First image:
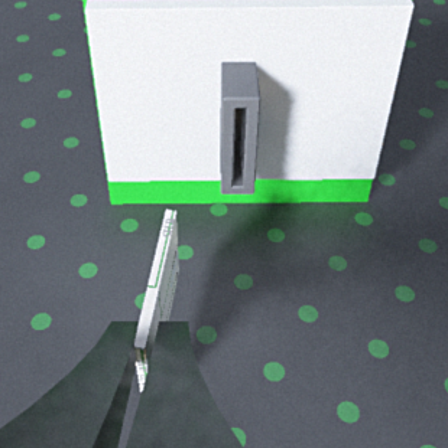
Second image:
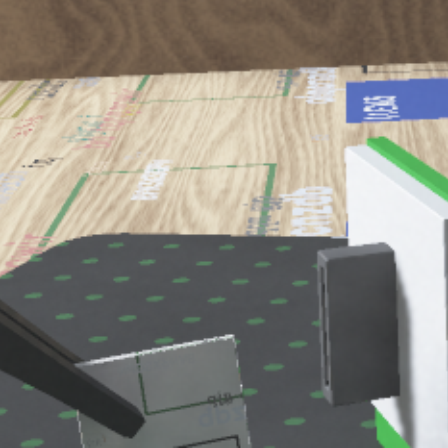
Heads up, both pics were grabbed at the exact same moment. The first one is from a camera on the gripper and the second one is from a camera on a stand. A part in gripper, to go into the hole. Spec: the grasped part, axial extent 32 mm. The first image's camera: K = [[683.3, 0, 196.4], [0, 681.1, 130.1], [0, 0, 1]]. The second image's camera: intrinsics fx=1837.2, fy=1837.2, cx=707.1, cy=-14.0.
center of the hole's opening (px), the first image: (239, 150)
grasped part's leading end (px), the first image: (173, 241)
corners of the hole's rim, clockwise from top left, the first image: (235, 109), (246, 109), (243, 187), (233, 187)
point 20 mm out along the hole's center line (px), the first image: (244, 215)
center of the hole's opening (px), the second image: (324, 328)
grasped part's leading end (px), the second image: (242, 391)
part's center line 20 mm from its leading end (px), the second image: (141, 411)
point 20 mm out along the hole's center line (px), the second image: (222, 343)
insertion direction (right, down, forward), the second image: [0.90, -0.07, 0.43]
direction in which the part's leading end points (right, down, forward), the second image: [0.96, -0.14, 0.26]
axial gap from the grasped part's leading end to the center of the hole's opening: 0.0137 m
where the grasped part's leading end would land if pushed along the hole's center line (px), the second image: (309, 381)
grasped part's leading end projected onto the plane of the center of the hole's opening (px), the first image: (174, 197)

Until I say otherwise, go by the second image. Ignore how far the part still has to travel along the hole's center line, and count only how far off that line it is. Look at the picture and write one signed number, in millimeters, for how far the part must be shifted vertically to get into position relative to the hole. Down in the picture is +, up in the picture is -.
-10.0 mm

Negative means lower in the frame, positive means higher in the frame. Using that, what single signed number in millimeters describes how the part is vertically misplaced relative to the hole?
-10.0 mm

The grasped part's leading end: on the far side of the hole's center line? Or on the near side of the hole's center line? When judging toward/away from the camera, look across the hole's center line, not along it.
far side

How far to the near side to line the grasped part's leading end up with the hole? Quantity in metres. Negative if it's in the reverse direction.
0.0195

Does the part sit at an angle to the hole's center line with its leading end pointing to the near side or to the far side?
near side

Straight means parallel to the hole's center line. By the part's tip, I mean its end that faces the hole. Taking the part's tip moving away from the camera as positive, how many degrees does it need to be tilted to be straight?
10.7°
